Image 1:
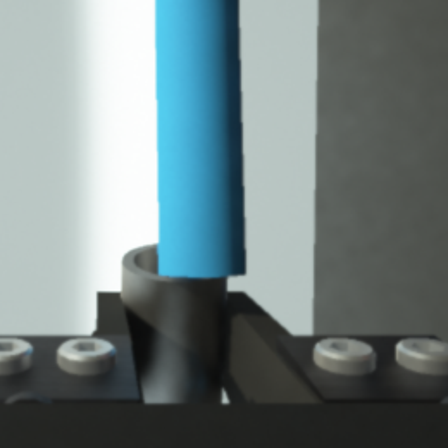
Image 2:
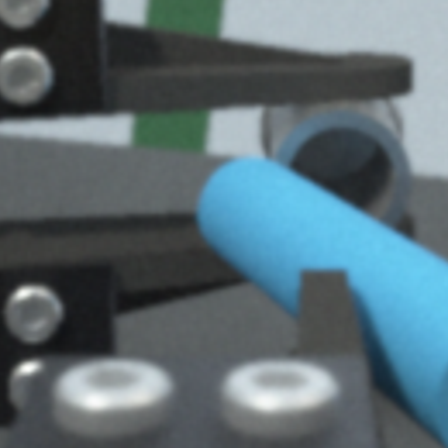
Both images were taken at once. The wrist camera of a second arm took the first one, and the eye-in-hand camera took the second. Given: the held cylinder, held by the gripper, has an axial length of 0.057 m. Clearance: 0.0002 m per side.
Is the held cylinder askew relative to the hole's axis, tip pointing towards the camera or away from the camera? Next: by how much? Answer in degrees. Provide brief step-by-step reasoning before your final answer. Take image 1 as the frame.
If it were straight, the held cylinder would be seen about 68° from end-on
It's seen about 86° from end-on
Its rear end leans 86 - 68 = 18° away from the camera, so its tip points towards the camera
Final answer: towards, 18°

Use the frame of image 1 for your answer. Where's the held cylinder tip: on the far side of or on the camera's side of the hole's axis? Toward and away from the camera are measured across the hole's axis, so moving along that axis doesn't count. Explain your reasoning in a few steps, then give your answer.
Image 1: tip at (202, 274), hole at (174, 260)
Image 2: tip at (249, 209), hole at (341, 180)
Let g be the gap along the axis, d the offset away from image 1's camera, and s the offset to the right in image 1
s ≈ 3.7 mm
In image 1 it looks -1.6 mm out along the axis: 0.93 g + 0.37 d - 0.01 s = -1.6
In image 2 it looks -9.9 mm across the axis (right is positive): 0.95 d - 0.3 s = -9.9
Solving: g = 2.0 mm, d = -9.3 mm
Final answer: camera's side

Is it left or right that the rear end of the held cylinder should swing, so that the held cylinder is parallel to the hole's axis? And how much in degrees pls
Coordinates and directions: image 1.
right, 3°
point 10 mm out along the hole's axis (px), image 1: (175, 192)
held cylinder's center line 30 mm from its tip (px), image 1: (196, 42)
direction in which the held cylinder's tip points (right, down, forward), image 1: [0.01, 1.00, -0.09]
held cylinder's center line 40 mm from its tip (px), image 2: (406, 321)
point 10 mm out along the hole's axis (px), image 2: (345, 203)
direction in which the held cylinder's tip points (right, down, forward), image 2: [-0.34, -0.10, 0.93]
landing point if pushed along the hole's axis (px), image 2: (250, 205)
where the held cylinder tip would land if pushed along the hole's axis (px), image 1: (201, 288)

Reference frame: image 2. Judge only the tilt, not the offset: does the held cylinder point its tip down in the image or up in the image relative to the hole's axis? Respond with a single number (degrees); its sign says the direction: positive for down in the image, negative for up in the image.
0

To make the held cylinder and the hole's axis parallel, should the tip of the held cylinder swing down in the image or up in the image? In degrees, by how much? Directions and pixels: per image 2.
0°
